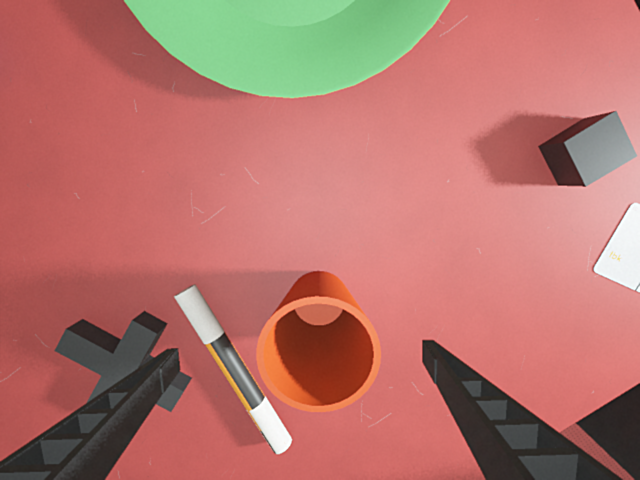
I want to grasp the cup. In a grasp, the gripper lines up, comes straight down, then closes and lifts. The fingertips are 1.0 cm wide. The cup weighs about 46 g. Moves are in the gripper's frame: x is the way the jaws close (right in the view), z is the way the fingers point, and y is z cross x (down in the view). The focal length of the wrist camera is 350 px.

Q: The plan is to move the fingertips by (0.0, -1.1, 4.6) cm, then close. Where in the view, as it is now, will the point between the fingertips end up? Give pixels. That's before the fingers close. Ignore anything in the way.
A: (303, 292)

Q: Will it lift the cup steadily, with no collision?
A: No.

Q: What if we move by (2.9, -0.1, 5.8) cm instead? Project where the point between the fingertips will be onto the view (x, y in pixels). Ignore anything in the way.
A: (358, 300)

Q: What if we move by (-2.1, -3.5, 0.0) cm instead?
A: (241, 271)
